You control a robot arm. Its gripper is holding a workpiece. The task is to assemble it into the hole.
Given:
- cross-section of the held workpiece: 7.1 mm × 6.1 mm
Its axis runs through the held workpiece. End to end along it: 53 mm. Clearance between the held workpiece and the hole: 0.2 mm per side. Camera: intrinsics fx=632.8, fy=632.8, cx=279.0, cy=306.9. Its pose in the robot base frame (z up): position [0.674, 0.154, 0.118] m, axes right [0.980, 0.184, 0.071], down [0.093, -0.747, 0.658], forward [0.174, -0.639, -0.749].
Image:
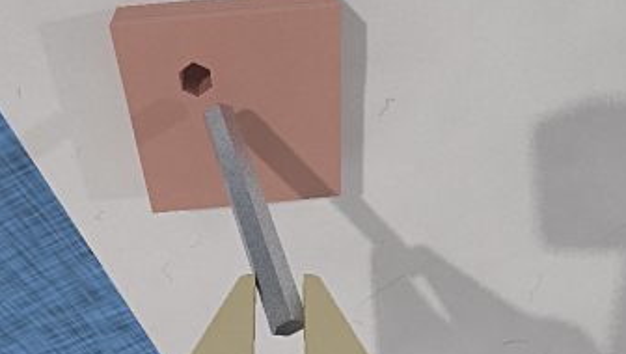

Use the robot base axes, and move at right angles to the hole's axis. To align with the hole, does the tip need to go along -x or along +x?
-x
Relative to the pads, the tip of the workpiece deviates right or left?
left
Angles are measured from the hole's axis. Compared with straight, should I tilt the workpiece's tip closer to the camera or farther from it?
Farther from the camera.
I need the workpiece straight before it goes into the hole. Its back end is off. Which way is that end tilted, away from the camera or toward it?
Away from the camera.
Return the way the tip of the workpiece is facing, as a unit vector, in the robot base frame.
[-0.27, 0.28, -0.92]
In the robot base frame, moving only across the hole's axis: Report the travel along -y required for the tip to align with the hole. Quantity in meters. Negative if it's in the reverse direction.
-0.003
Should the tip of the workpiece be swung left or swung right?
It should be swung right.
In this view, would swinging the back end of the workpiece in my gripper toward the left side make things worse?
No
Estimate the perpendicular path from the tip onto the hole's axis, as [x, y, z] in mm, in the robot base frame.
[-5.2, 3.4, 0.0]
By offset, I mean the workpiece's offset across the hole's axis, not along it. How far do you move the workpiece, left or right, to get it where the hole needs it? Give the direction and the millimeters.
5 mm left
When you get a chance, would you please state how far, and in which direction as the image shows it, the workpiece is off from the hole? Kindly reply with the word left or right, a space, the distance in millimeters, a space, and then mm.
right 5 mm
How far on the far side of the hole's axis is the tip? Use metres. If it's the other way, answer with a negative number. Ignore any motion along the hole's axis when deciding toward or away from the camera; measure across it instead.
0.004
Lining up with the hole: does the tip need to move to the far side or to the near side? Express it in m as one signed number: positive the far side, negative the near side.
-0.004
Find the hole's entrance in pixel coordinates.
x=195, y=80
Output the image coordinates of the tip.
x=217, y=113
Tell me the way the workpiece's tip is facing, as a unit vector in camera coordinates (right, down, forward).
[-0.28, -0.84, 0.46]
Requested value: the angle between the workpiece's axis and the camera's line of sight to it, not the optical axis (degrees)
45°
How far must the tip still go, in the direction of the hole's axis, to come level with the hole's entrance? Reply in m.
0.008 m
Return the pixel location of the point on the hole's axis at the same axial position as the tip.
x=194, y=94
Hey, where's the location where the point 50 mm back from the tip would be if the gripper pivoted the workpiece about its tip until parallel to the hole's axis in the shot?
x=217, y=255
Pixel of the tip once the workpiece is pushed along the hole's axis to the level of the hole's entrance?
x=218, y=99
